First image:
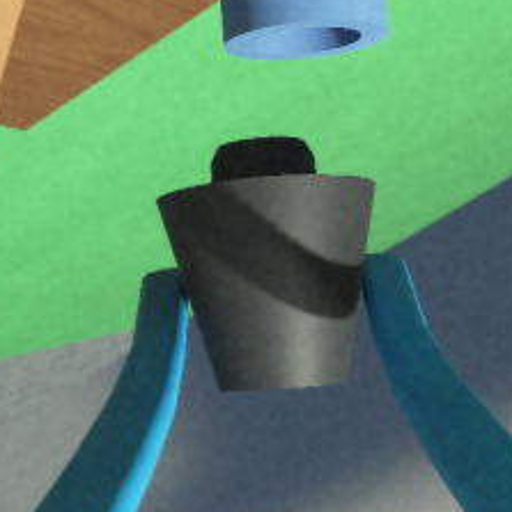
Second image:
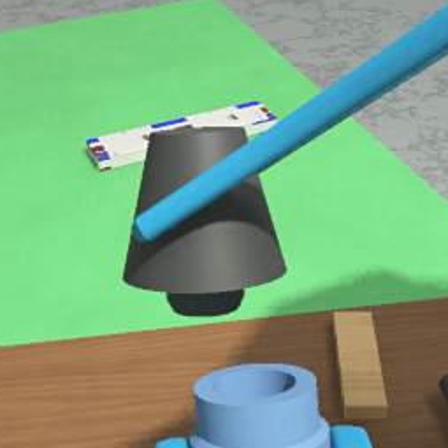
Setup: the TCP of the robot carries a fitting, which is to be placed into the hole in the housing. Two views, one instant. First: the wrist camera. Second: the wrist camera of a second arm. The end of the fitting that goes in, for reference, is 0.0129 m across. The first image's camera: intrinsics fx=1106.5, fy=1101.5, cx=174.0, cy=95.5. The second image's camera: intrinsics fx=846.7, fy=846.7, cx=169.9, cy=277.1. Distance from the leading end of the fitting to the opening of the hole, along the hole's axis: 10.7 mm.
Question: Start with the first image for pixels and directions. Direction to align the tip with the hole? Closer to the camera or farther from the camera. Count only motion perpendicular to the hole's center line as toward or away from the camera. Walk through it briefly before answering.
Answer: The first image: tip at (260, 145), hole at (305, 41)
The second image: tip at (205, 308), hole at (254, 383)
Let g be the gap along the axis, d the offset away from the first image's camera, and s the offset to the right in the first image
s ≈ -6.4 mm
In the first image it looks 12.3 mm out along the axis: 0.97 g + 0.22 d + 0.01 s = 12.3
In the second image it looks -6.8 mm across the axis (right is positive): -0.97 d - 0.22 s = -6.8
Solving: g = 10.8 mm, d = 8.5 mm
Final answer: Closer

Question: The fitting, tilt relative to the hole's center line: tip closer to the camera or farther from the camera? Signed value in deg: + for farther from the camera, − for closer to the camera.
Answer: +3
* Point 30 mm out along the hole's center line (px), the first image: (330, 300)
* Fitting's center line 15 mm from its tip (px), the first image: (271, 267)
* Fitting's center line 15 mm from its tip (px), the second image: (201, 217)
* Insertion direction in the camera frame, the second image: [0.10, 0.97, 0.21]
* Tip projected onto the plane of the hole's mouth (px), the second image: (212, 369)
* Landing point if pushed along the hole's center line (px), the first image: (253, 61)
